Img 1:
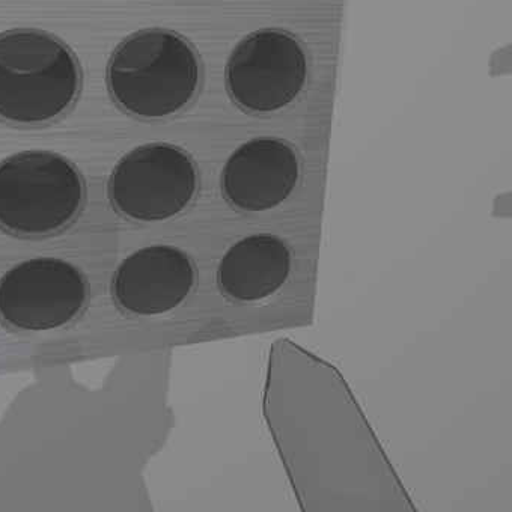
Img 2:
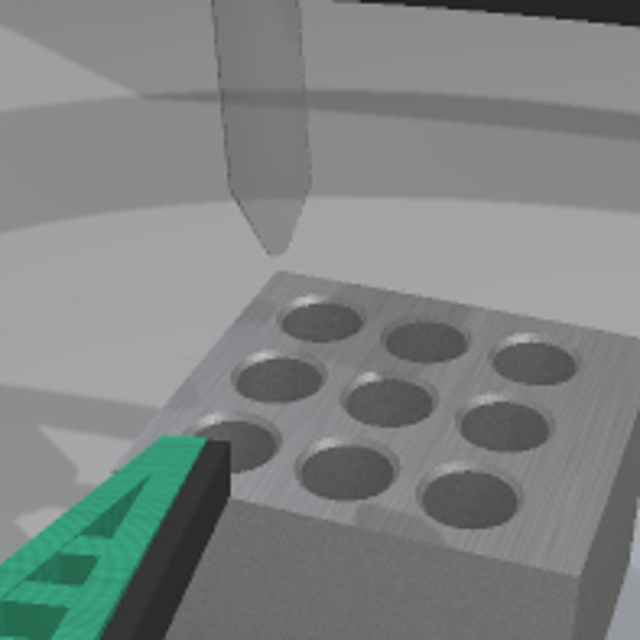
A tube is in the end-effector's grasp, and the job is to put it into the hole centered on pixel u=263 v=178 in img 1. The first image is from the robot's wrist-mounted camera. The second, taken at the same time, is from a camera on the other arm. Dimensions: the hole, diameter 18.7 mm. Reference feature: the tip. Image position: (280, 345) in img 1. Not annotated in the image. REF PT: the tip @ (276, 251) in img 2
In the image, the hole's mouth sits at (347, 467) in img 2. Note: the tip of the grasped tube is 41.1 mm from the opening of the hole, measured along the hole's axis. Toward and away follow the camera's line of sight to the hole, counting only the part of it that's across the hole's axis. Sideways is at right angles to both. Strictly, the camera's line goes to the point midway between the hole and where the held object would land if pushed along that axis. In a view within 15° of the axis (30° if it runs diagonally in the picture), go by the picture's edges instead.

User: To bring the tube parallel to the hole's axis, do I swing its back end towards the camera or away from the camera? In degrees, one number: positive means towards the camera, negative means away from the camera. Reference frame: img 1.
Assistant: 2
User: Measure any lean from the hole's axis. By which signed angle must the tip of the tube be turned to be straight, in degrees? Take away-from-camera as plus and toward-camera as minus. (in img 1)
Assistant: +2°
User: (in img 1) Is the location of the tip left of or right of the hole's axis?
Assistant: Left
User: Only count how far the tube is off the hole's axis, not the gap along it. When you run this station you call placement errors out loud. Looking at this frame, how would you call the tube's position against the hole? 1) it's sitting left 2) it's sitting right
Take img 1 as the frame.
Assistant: 1
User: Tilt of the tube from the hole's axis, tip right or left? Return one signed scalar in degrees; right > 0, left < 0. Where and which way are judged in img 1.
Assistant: 3
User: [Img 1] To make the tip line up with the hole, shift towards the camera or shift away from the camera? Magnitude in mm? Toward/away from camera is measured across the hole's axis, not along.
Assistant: 10.0 mm towards
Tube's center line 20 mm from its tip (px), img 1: (315, 421)
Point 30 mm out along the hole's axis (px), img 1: (309, 235)
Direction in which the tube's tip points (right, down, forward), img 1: [-0.32, -0.42, 0.85]
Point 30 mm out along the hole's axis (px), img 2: (345, 340)
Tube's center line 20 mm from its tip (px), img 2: (267, 155)
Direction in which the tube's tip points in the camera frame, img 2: [0.02, 0.82, 0.57]
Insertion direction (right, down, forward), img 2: [-0.04, 0.79, 0.61]
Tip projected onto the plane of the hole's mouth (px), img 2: (283, 425)
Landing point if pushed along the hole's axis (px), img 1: (224, 246)
